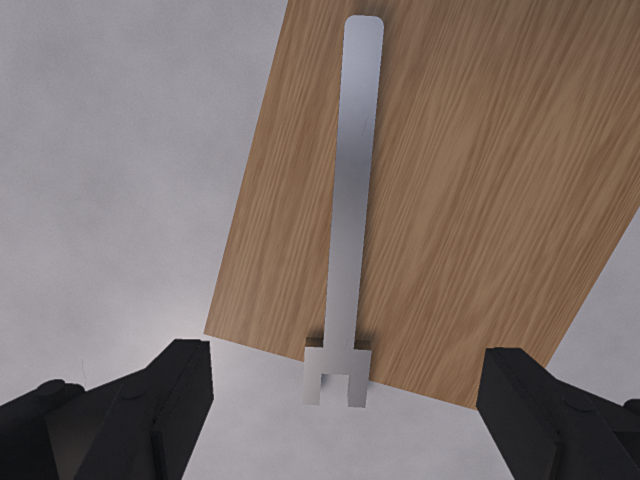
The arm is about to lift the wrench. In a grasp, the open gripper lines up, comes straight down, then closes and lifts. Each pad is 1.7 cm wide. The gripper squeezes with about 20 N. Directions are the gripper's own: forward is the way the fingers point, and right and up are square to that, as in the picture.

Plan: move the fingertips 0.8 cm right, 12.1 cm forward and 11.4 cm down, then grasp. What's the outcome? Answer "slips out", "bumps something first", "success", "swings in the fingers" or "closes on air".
swings in the fingers

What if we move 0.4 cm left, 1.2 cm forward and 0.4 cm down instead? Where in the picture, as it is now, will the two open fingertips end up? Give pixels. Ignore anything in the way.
[209, 356] and [445, 362]

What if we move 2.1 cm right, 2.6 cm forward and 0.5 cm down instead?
[304, 331] and [512, 337]

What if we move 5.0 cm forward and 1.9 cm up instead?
[249, 237] and [432, 241]

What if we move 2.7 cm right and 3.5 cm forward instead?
[323, 305] and [519, 310]

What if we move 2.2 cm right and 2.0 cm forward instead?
[306, 328] and [527, 334]
